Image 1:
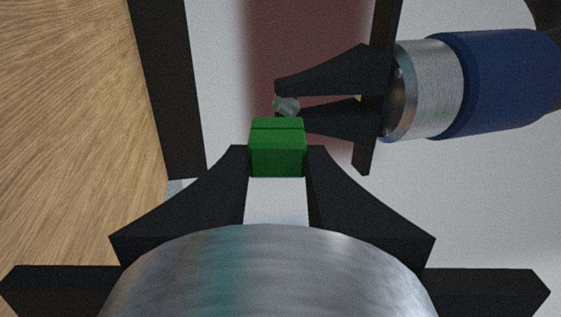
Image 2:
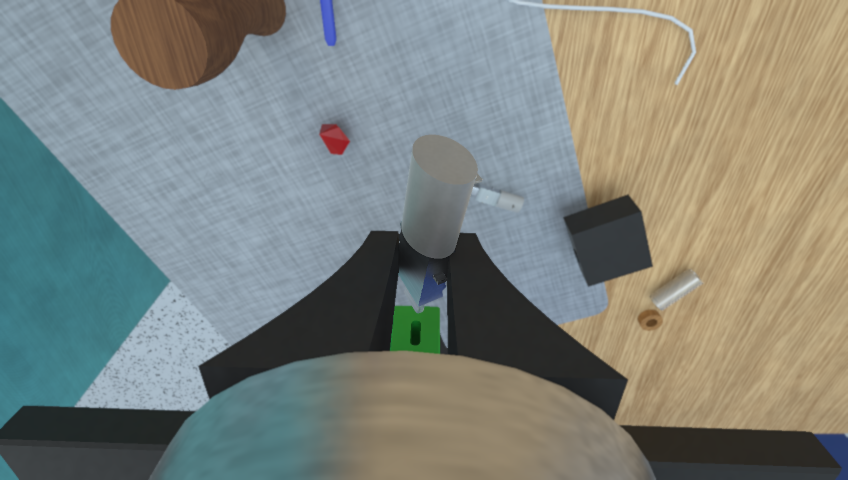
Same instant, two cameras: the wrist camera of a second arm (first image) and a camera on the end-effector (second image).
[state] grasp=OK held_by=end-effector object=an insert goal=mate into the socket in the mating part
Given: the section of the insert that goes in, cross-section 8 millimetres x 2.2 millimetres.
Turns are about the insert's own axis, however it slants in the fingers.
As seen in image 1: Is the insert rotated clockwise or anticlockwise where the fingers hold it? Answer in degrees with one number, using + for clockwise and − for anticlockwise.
31
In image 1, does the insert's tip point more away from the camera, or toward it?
Toward
